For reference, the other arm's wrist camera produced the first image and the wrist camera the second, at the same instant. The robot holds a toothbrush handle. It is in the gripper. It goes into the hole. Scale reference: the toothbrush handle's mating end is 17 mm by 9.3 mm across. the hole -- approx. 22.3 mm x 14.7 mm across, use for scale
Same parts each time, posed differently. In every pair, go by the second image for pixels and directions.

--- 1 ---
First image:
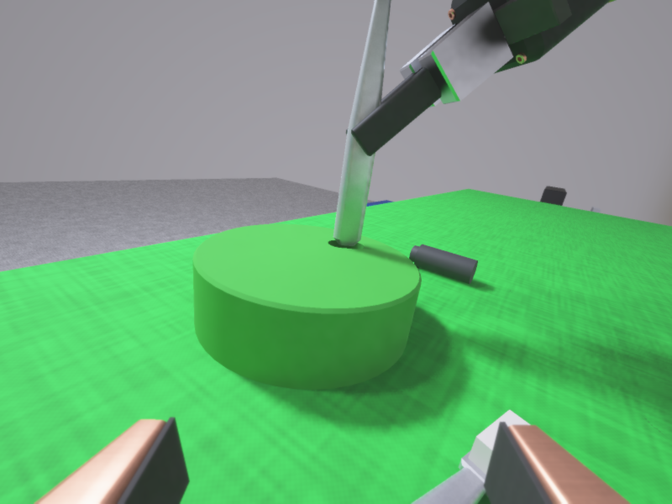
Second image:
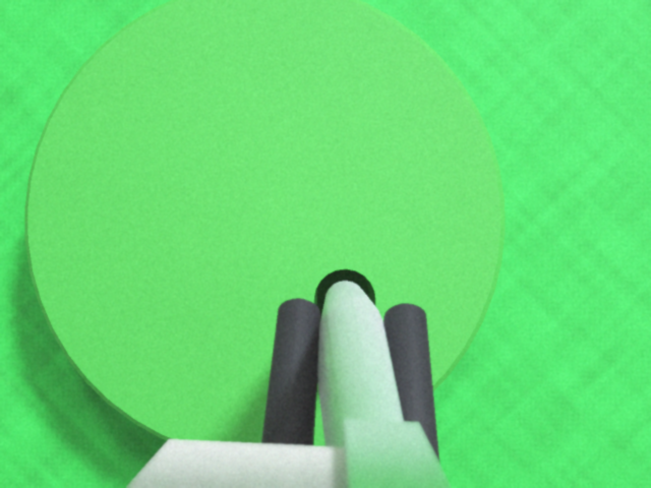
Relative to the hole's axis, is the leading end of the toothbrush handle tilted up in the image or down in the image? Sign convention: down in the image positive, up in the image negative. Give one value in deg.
0.0

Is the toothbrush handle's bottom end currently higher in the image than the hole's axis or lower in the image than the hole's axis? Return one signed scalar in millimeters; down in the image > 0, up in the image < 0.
0.0

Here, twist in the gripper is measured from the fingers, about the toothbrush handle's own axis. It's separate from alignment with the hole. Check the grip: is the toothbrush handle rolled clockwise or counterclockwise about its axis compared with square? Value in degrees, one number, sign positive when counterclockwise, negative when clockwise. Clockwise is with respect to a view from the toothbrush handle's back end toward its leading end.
0.0

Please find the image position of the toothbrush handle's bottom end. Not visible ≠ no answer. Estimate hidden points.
[344, 316]

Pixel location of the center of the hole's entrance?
[344, 316]

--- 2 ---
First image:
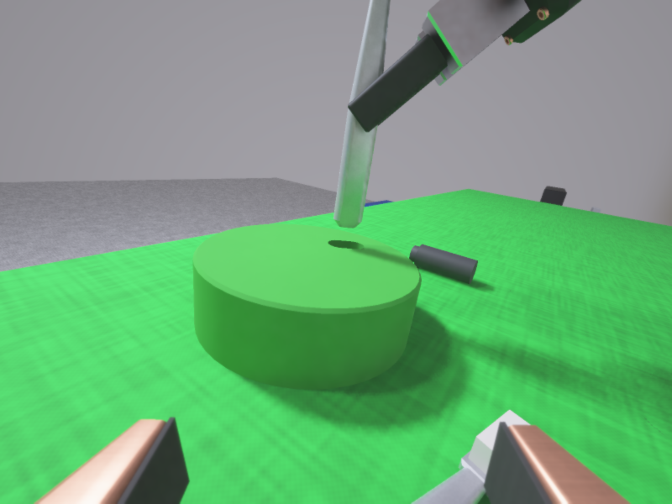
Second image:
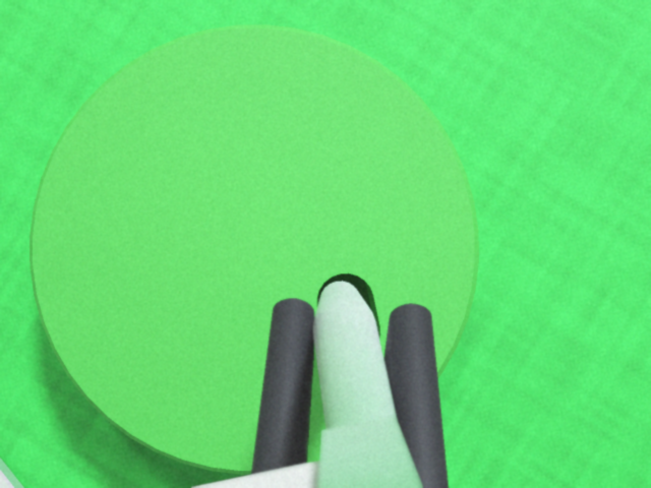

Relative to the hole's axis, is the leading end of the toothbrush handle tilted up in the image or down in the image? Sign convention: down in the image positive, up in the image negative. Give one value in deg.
0.0

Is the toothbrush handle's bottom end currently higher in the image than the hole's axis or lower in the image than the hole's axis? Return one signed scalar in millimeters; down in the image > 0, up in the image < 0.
-1.2

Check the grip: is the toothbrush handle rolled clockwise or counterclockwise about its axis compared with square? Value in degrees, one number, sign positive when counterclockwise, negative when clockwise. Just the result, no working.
14.5

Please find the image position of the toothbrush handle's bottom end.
[343, 316]

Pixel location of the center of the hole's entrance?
[348, 316]

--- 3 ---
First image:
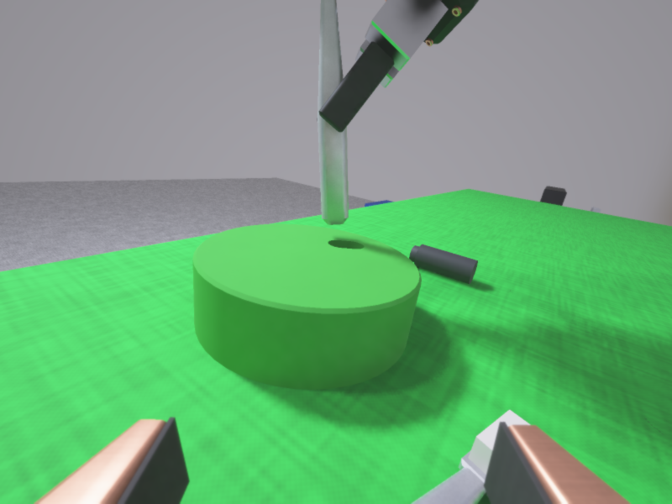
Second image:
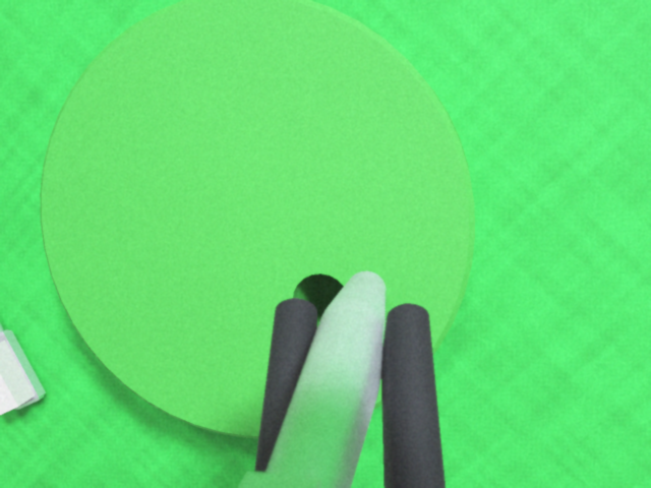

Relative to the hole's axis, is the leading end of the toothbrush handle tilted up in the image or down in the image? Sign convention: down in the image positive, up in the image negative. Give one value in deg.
8.6

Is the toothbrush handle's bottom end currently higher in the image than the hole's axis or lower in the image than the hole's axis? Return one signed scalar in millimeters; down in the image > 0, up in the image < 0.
-5.9

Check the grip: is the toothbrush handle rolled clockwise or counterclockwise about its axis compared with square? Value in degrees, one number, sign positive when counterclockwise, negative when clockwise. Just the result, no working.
-0.1

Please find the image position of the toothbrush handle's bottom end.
[365, 305]

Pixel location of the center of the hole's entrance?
[320, 316]

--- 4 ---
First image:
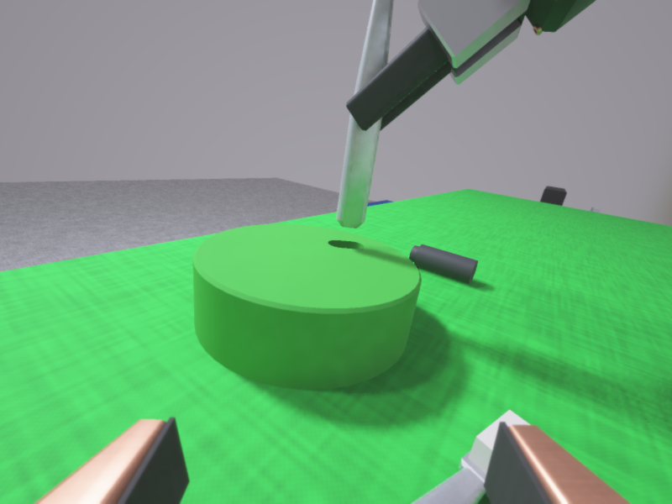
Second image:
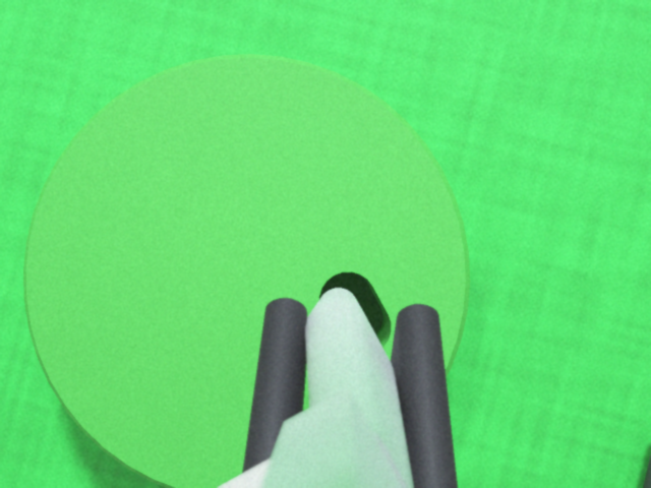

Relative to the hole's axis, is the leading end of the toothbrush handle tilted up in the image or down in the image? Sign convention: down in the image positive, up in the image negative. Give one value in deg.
0.1

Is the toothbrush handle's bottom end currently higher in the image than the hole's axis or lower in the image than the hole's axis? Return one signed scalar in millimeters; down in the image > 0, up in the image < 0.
1.1

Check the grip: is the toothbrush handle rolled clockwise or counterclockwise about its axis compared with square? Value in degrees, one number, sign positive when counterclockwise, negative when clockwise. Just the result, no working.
31.2

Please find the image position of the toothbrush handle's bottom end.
[346, 321]

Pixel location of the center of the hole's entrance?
[355, 313]

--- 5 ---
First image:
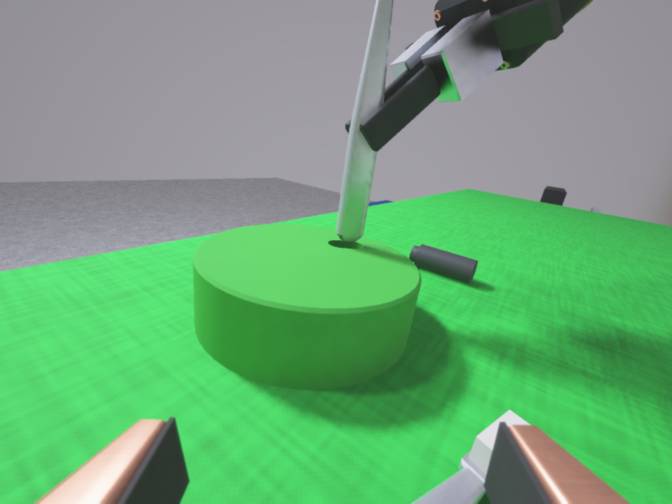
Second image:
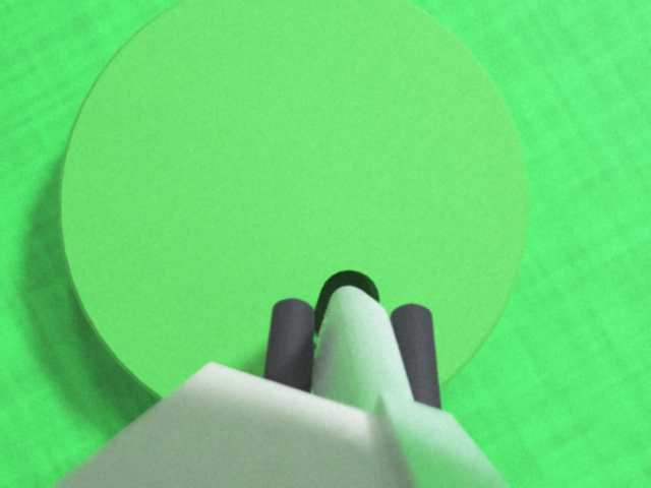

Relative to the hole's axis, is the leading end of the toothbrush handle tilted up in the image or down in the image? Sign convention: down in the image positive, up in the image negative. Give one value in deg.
0.1

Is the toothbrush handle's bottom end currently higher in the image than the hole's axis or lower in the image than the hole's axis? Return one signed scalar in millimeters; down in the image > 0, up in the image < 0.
1.0

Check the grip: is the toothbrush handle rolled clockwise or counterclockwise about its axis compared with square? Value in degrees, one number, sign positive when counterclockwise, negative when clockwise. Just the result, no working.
-15.3

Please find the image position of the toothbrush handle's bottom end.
[343, 320]

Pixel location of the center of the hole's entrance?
[344, 315]

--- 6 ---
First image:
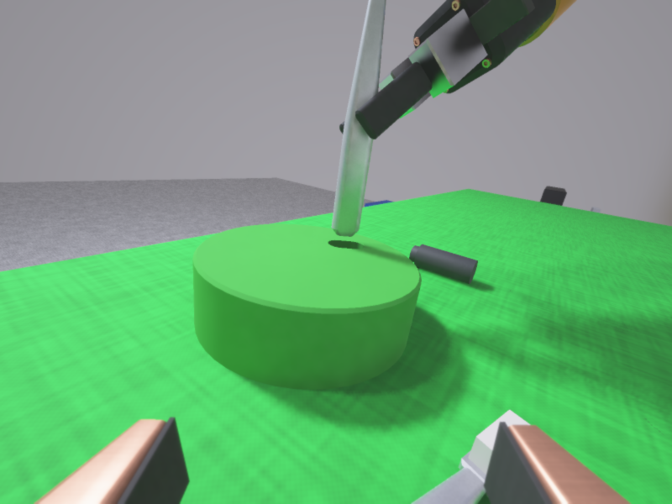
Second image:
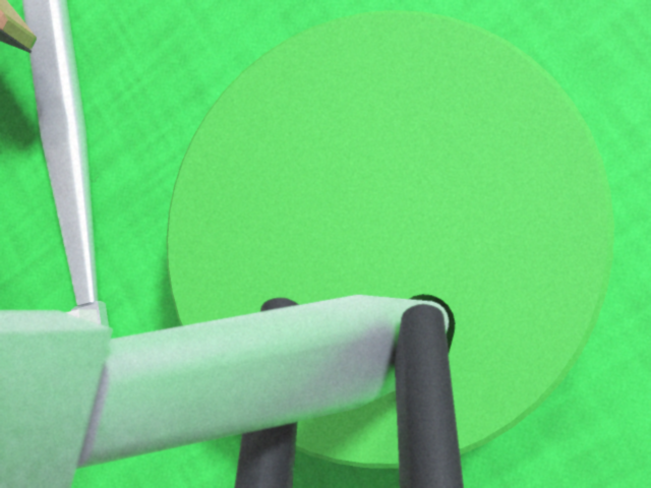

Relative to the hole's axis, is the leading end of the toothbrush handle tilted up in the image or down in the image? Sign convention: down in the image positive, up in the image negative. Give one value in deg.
0.2

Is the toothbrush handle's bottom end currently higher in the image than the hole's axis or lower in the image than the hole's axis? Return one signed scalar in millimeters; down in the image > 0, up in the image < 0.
-0.8

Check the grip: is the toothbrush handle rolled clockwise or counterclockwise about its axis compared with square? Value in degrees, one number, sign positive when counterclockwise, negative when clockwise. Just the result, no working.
-12.6

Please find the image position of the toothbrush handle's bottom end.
[426, 337]

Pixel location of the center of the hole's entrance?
[420, 340]
